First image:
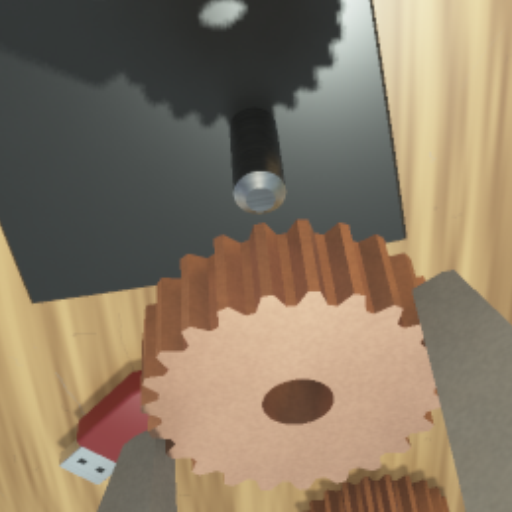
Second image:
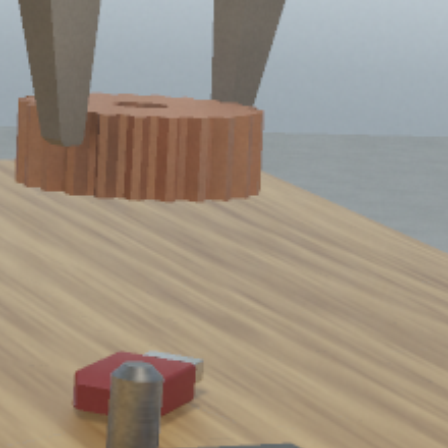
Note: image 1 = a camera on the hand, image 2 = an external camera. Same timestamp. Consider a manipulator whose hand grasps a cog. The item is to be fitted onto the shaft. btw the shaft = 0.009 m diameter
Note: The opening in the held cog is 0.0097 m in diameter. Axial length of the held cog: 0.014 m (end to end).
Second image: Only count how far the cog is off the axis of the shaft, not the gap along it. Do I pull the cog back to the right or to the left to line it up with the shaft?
right
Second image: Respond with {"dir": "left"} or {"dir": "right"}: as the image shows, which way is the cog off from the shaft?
{"dir": "left"}
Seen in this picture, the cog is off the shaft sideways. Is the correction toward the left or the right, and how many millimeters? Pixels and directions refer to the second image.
Toward the right, 2.6 mm
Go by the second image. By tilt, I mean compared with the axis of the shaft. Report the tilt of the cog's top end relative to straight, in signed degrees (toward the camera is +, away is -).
-2°
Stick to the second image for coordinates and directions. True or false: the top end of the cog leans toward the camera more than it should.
False
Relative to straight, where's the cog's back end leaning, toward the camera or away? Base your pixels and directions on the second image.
It's leaning away from the camera.
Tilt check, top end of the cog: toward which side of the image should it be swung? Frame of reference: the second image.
Right
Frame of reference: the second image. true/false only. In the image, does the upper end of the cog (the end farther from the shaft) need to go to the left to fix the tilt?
false
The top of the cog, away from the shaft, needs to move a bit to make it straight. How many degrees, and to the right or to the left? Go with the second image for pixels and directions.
2° to the right
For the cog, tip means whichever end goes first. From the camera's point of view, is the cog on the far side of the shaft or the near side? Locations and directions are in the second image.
The far side
